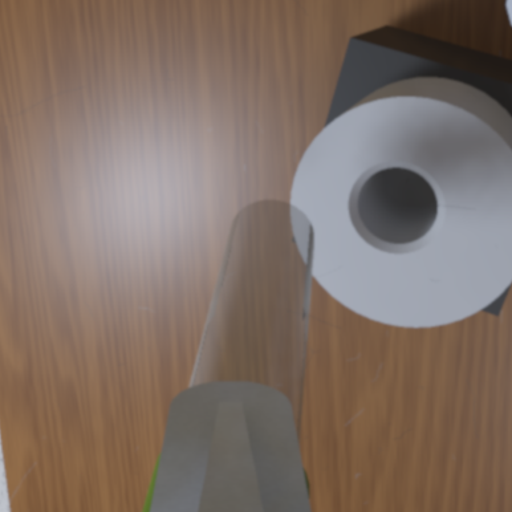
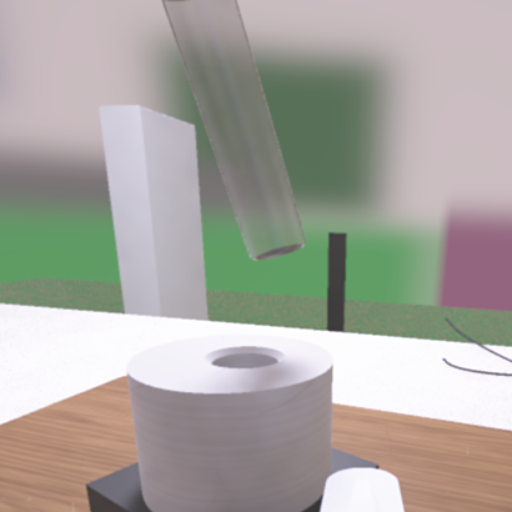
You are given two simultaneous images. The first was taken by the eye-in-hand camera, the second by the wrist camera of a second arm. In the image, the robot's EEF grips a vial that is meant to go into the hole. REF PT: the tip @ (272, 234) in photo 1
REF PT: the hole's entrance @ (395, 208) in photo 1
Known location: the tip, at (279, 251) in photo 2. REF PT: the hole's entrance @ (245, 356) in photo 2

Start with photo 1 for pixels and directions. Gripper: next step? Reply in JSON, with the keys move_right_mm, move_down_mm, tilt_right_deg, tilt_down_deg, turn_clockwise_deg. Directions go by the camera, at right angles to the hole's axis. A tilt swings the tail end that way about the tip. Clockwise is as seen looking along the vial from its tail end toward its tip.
{"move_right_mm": 23.2, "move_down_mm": -0.4, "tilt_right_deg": -12, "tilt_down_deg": -12, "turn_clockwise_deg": 0}
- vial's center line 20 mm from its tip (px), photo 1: (264, 284)
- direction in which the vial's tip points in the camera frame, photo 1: [0.13, -0.47, 0.87]
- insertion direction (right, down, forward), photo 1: [0.34, -0.26, 0.90]
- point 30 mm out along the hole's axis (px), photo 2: (240, 257)
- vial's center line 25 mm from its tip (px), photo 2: (254, 172)
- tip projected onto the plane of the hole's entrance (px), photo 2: (280, 339)
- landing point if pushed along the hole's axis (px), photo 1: (306, 201)
